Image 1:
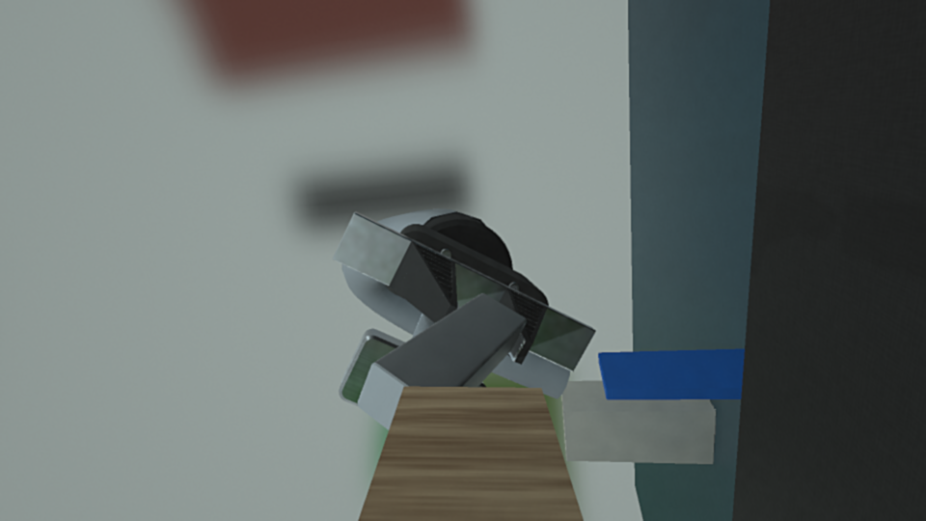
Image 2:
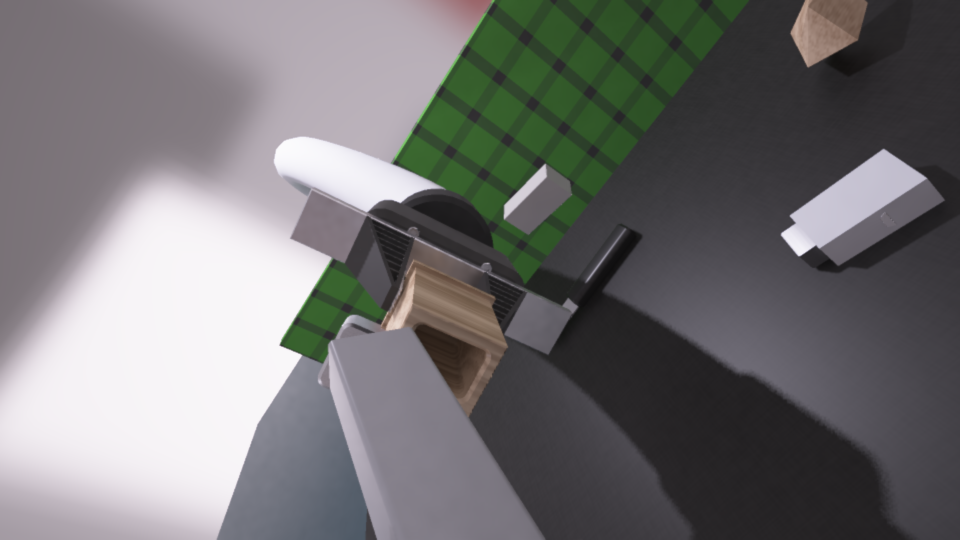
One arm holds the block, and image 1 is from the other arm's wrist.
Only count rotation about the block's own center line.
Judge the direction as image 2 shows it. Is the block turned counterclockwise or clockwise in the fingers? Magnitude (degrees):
7° clockwise
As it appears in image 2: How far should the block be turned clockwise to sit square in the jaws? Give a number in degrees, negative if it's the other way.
-7
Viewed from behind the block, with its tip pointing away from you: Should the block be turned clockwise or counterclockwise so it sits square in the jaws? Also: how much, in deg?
7° counterclockwise
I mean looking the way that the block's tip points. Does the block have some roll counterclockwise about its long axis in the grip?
No
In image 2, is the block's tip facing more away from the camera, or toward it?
Away
